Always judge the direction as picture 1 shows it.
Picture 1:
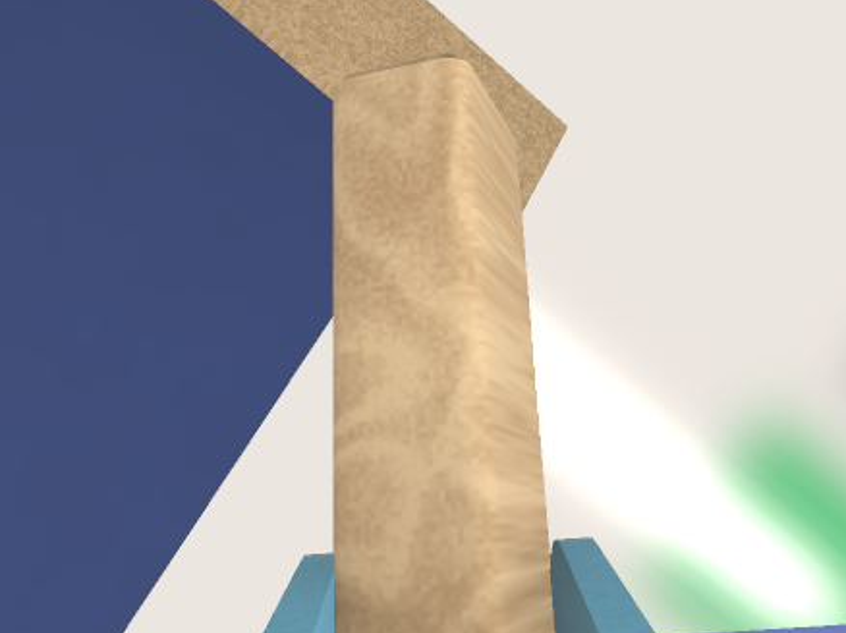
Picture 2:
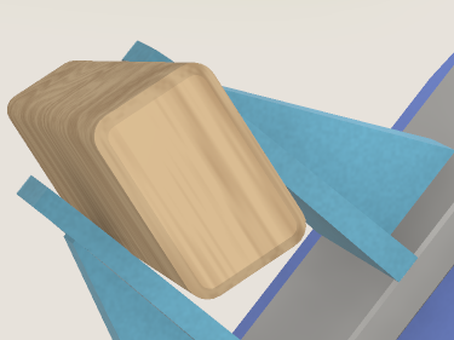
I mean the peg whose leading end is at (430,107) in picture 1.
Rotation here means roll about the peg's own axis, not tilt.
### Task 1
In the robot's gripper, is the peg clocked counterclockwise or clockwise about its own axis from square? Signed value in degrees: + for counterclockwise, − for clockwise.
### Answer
+19

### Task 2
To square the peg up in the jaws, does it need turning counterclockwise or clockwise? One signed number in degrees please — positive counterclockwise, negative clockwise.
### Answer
-19

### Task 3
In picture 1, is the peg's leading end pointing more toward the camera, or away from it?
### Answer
Away
